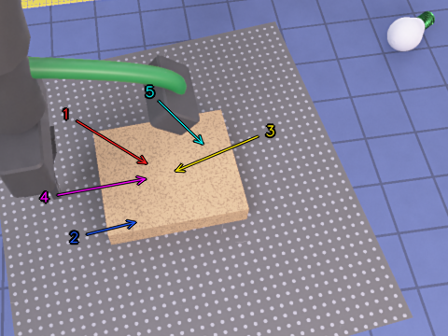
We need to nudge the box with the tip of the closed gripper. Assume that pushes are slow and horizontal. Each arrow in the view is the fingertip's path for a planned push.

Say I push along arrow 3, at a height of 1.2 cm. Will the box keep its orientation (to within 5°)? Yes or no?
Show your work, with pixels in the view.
The push goes from (257, 136) to (176, 170).
In the view, it goes mostly left.
The center of mass is at (168, 174).
The push's line passes through the center of mass.
Pushing left, through the center of mass, slides it with almost no turn.
Answer: Yes
